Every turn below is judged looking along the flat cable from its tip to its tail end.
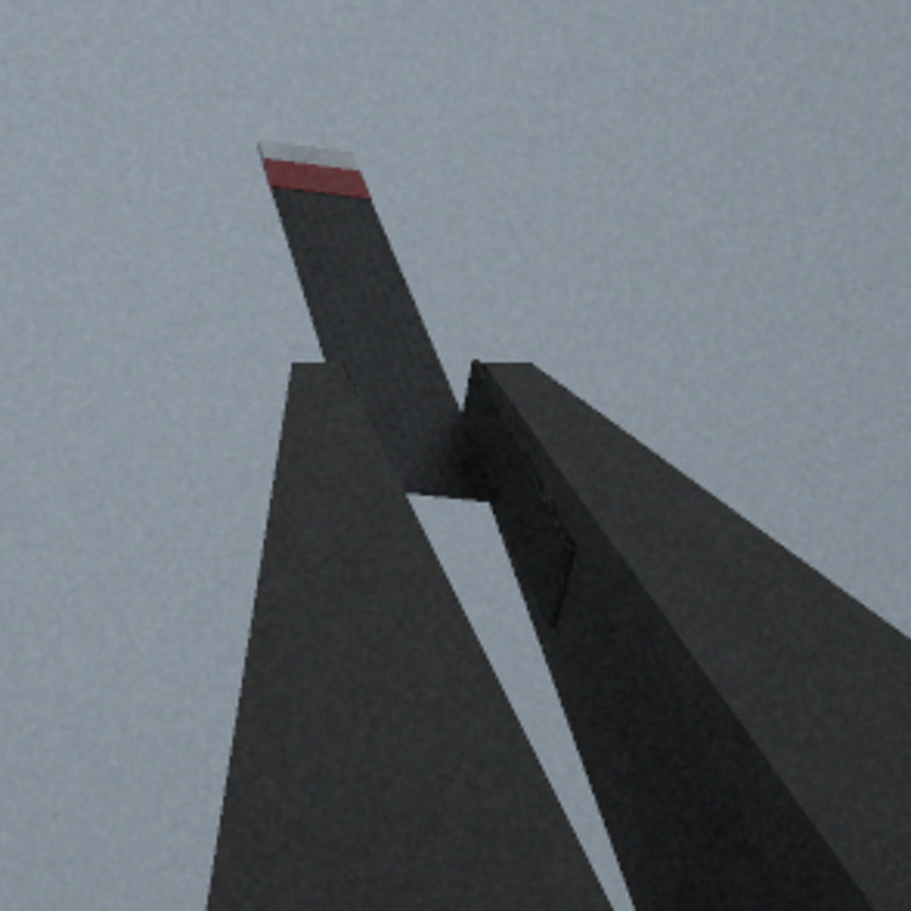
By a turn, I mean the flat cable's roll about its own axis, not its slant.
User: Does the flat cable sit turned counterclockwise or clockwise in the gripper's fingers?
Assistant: Counterclockwise
